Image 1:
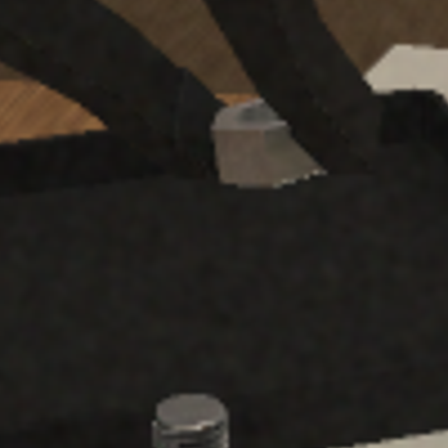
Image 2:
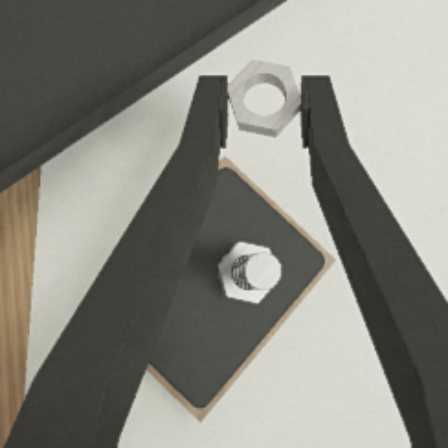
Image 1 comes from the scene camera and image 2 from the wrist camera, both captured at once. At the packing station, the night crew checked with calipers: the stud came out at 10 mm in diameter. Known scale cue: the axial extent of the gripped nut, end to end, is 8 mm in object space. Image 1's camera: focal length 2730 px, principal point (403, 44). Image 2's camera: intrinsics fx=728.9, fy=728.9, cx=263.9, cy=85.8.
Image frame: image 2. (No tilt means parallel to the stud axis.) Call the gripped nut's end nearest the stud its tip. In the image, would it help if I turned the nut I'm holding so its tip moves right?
No
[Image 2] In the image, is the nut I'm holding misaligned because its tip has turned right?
Yes
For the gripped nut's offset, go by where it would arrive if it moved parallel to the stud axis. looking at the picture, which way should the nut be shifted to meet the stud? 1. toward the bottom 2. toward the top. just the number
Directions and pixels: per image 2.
1
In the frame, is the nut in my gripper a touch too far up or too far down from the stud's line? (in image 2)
up
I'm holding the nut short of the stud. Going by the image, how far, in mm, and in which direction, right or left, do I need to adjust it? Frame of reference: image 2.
2.7 mm, right
